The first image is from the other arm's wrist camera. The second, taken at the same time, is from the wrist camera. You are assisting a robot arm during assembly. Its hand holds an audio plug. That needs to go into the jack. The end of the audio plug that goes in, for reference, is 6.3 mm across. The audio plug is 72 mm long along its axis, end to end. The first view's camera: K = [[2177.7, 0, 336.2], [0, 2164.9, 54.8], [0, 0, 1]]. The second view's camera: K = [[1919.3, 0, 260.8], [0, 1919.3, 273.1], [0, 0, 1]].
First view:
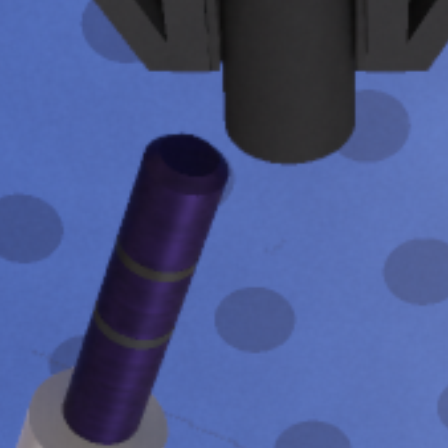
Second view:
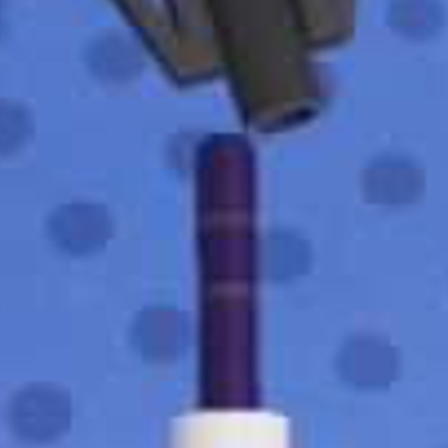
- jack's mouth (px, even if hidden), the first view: (289, 120)
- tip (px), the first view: (189, 155)
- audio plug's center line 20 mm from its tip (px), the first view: (126, 338)
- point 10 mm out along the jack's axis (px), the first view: (291, 219)
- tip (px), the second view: (225, 139)
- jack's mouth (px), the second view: (285, 120)
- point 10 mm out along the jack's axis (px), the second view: (314, 206)
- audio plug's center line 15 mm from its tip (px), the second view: (227, 278)
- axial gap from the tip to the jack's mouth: 1.1 mm
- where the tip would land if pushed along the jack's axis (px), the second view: (222, 130)
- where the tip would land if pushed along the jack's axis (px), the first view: (189, 143)
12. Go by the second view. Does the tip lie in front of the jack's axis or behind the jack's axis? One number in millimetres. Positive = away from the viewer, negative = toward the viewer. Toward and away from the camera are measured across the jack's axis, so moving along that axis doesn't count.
-3.6
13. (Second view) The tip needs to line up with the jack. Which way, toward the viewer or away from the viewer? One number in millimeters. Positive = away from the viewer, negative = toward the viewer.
3.6
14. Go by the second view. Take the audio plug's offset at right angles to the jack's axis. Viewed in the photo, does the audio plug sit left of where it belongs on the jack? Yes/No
Yes
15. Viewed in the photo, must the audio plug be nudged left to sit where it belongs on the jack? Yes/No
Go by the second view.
No
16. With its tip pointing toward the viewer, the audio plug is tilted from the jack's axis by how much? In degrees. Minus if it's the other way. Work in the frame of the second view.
-3
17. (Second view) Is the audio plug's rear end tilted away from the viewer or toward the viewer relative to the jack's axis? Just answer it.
toward
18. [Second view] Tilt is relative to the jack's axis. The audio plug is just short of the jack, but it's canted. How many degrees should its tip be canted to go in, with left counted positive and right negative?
+16°
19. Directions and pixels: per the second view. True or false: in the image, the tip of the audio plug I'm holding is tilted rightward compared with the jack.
True
